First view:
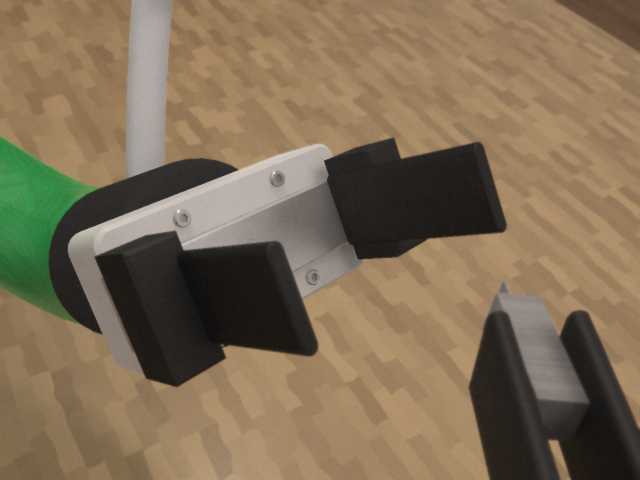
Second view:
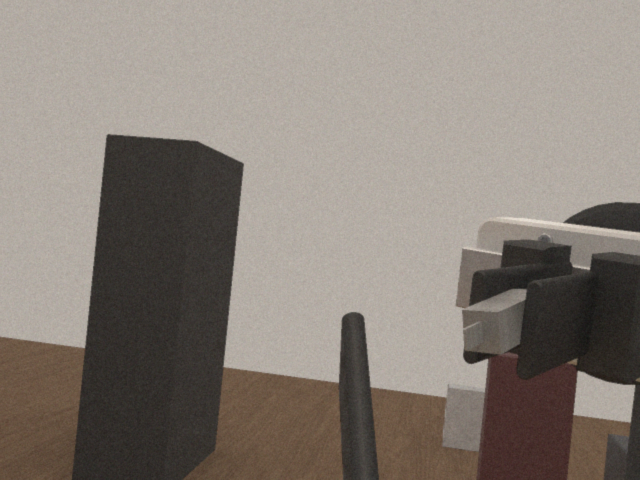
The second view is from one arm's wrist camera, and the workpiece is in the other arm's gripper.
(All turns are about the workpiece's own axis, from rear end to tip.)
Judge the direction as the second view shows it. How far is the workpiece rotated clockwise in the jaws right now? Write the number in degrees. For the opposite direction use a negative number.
-9
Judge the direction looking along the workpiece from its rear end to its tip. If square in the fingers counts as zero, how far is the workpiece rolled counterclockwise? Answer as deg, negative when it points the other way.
-9
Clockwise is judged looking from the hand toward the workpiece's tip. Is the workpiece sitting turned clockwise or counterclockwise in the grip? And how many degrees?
Clockwise, 9°
